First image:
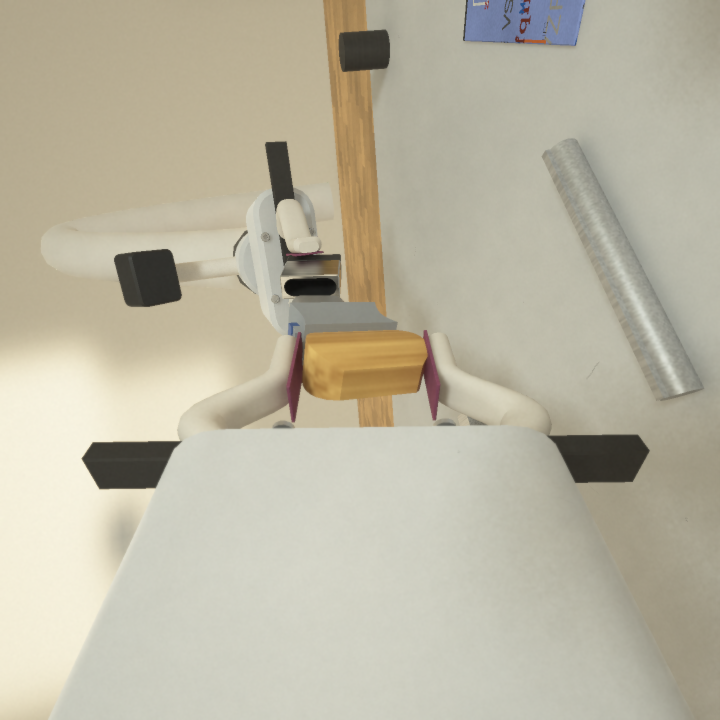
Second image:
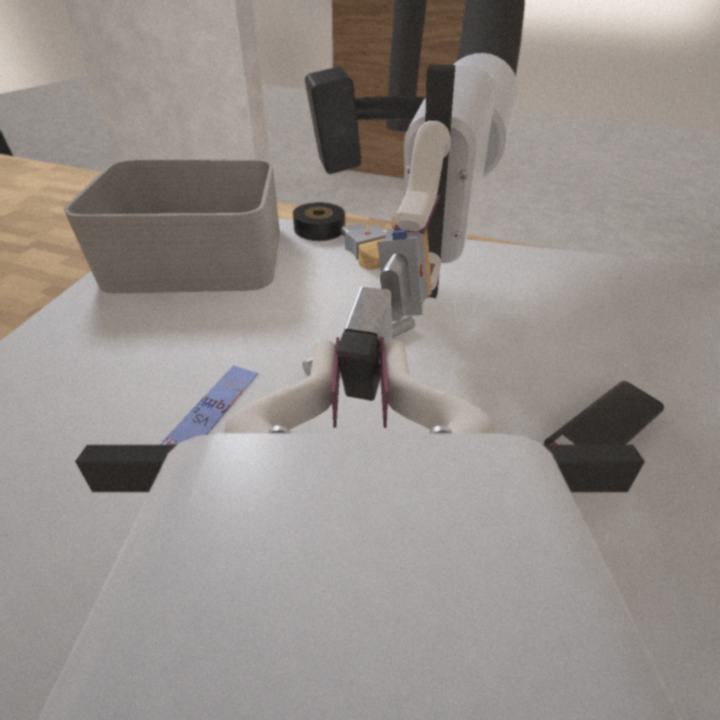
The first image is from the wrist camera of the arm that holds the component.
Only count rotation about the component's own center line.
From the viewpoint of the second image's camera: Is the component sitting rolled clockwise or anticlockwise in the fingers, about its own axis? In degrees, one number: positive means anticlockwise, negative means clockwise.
10
